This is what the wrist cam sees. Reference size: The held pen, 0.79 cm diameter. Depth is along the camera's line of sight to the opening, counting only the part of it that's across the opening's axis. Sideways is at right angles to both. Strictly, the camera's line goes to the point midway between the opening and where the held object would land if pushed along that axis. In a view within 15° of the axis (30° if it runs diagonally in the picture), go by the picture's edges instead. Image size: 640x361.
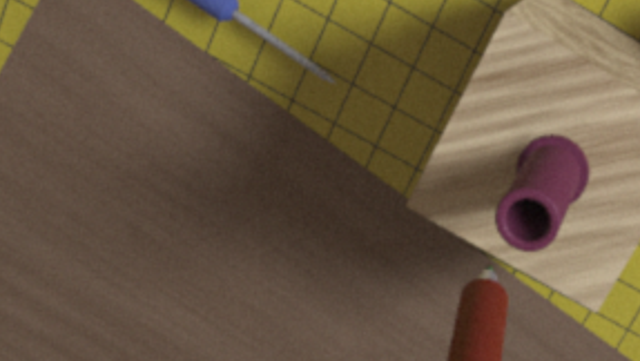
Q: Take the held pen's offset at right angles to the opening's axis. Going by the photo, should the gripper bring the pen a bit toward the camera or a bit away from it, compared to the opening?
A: A bit away from the camera, 2.6 mm.
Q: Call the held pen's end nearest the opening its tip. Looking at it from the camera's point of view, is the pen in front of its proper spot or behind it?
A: front
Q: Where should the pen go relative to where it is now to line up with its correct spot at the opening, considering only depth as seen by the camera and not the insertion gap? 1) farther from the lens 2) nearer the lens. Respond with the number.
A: 1
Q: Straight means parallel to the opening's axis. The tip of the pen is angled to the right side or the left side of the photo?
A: It is angled to the left side.
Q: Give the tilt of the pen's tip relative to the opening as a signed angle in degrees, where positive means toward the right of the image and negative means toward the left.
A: -8°
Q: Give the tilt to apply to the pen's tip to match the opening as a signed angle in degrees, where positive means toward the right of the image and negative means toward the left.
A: +8°
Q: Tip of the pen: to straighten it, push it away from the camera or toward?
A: Away
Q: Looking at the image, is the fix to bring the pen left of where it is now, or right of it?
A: The fix is to bring it right.
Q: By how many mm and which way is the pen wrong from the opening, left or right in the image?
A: 2.1 mm left
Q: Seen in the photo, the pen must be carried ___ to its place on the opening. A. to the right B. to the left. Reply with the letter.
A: A
